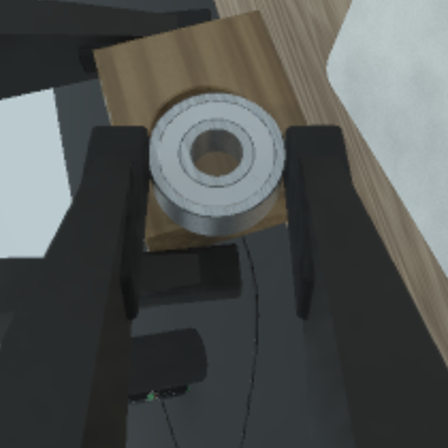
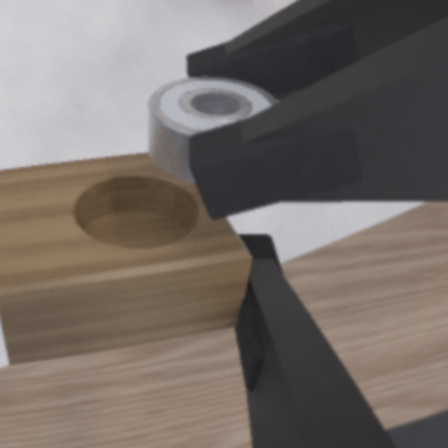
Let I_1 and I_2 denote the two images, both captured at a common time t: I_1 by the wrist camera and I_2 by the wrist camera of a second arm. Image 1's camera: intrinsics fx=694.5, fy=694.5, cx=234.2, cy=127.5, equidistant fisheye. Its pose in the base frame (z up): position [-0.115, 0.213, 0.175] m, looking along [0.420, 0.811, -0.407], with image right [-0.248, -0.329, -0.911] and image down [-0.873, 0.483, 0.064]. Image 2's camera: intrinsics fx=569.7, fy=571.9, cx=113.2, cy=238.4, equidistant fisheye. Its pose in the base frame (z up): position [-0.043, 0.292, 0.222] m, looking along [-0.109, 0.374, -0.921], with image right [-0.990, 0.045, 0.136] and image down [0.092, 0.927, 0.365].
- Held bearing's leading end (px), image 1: (216, 174)
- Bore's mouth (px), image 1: (208, 138)
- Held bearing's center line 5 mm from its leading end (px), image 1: (216, 161)
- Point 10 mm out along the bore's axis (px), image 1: (209, 114)
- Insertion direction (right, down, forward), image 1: [-0.06, 0.45, 0.89]
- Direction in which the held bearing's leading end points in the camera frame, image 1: [-0.02, 0.46, 0.89]
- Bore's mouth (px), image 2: (136, 207)
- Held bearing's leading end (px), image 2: (212, 148)
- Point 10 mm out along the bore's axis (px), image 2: (137, 159)
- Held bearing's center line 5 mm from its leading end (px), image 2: (214, 123)
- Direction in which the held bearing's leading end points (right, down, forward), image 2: [0.03, 0.76, 0.64]
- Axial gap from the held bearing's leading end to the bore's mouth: 12.3 mm
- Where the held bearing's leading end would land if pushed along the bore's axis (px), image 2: (206, 207)
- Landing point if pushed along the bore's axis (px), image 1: (214, 199)
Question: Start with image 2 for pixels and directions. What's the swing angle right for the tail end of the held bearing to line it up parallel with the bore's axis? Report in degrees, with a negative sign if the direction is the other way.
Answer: 1
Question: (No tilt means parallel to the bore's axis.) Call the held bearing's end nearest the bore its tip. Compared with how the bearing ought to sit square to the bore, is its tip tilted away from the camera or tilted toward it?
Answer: Away from the camera
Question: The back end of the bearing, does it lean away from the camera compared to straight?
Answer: No
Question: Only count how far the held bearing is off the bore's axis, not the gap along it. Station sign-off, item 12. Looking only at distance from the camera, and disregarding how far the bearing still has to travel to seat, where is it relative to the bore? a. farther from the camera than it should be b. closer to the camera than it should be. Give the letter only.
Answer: a
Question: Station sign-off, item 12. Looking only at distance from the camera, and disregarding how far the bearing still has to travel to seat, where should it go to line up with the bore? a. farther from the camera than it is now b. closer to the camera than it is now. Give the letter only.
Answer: b
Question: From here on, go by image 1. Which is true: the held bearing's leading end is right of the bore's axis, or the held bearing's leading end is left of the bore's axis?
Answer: Right
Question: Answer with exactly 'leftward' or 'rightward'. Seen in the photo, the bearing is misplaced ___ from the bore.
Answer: rightward
